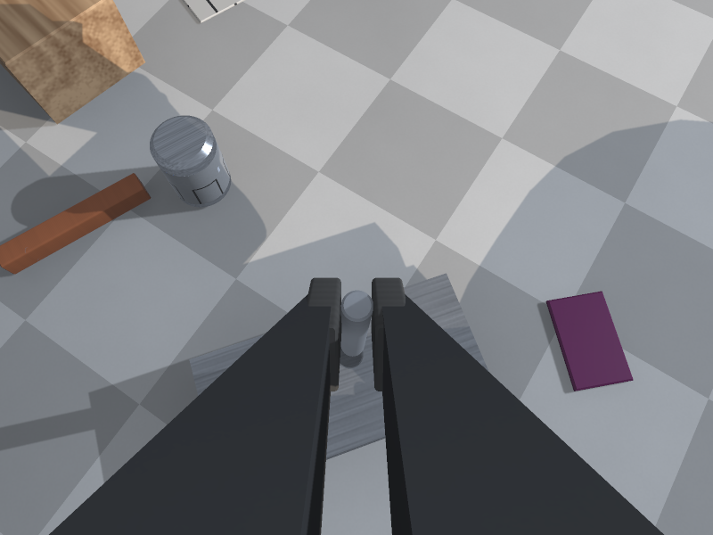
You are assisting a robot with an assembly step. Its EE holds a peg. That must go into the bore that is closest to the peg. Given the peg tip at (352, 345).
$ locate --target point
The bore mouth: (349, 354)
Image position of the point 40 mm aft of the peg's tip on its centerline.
(356, 312)

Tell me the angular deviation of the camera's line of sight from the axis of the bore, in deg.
11.1°

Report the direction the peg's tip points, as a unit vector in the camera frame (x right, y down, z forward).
[-0.03, 0.31, 0.95]

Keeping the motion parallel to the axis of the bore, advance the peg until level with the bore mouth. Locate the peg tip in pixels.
(352, 353)

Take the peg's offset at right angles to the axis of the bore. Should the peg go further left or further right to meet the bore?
left

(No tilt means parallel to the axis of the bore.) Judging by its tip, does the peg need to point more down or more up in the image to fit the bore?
down

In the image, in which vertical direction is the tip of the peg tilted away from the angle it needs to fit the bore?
Up

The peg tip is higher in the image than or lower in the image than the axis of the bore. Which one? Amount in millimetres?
higher, 0.4 mm
